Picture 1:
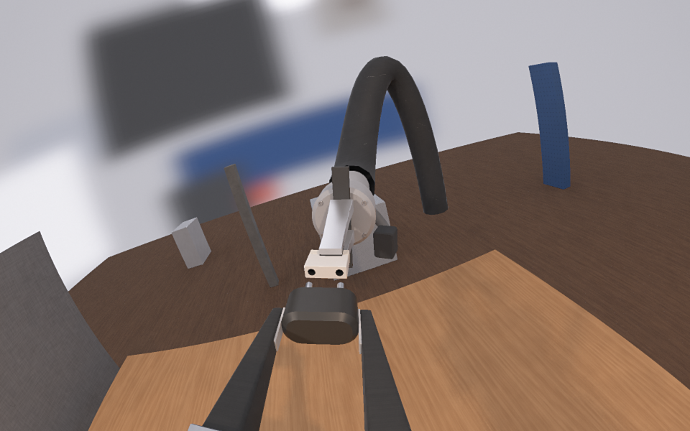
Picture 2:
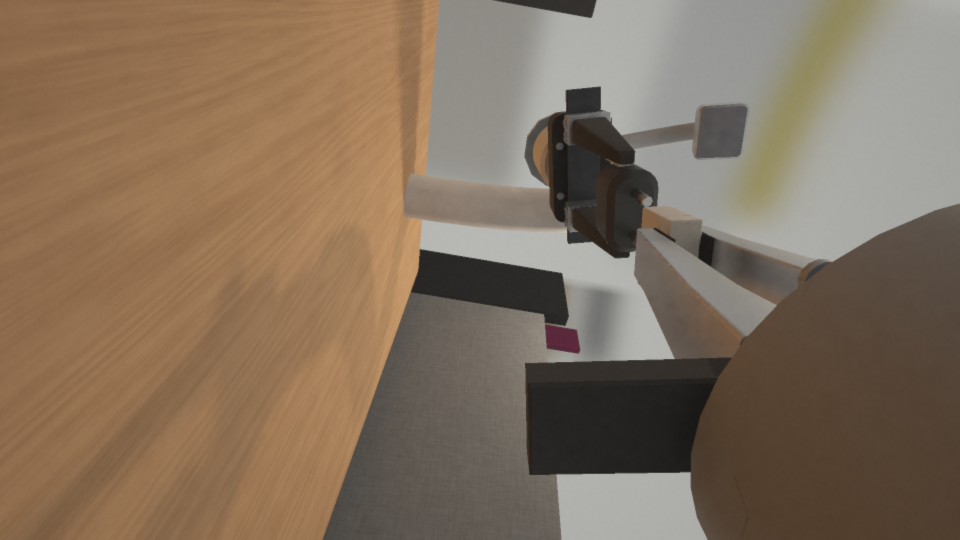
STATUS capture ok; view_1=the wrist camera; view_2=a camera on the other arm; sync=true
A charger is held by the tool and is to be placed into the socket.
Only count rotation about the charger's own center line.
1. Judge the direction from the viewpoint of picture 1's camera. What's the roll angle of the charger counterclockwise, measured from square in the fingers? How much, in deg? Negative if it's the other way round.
0.0
